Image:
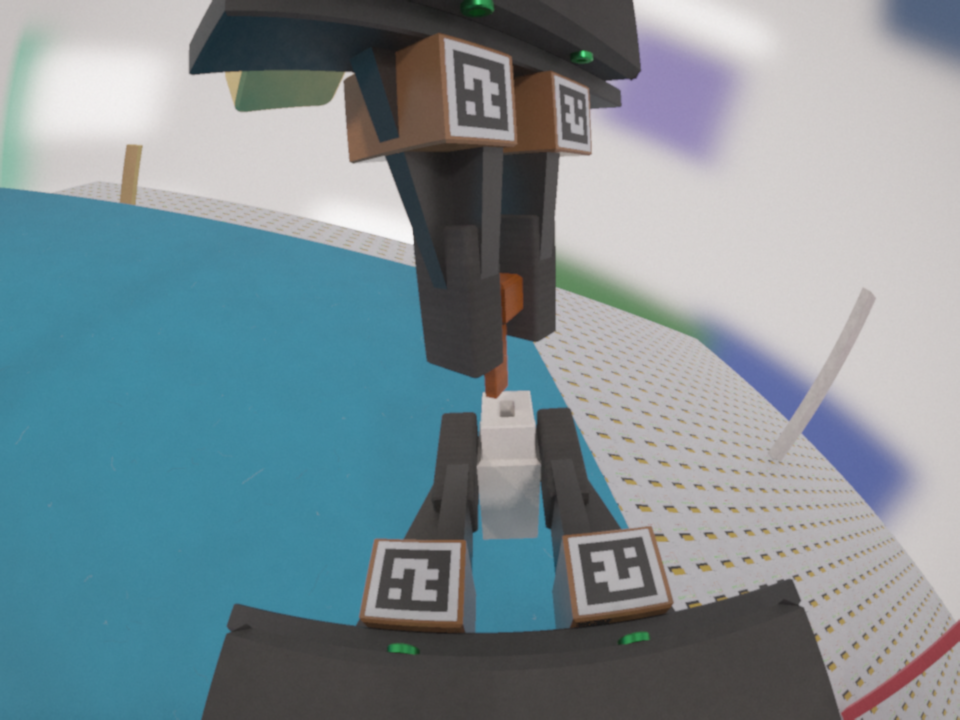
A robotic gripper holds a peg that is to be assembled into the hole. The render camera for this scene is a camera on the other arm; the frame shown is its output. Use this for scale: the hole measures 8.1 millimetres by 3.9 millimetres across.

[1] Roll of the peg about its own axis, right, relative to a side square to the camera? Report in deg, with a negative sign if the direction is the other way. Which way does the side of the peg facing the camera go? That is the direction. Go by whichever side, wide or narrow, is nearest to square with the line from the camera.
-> -25

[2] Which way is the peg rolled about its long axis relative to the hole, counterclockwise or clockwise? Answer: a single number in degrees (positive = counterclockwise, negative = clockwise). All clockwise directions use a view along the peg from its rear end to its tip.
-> -24

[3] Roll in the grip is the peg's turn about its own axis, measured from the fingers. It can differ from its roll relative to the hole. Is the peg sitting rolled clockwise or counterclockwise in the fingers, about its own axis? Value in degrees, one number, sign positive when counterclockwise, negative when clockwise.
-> 14

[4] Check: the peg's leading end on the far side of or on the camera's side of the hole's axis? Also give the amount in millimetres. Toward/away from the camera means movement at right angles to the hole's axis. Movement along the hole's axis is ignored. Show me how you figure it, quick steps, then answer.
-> Tip at [497, 390], hole at [507, 407]
Gap along the axis ≈ 6.1 mm
Pushed straight in, it lands at [498, 412]
Its miss has a component of 4.5 px towards the camera
Scale that way ≈ 2.15 px/mm
Offset = 4.5 / 2.15 = 2.1 mm
So: 2.1 mm to the camera's side

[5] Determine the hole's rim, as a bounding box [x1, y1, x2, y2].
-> [499, 398, 515, 416]

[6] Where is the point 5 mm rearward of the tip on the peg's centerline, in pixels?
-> [496, 371]

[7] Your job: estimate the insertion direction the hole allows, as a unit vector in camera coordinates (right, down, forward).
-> [0.06, 0.90, 0.42]

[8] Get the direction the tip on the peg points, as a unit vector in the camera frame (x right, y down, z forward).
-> [0.06, 0.90, 0.43]

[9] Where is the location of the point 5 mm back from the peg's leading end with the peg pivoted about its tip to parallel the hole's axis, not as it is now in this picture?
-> [496, 371]

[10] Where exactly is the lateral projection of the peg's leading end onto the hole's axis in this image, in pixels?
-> [506, 386]
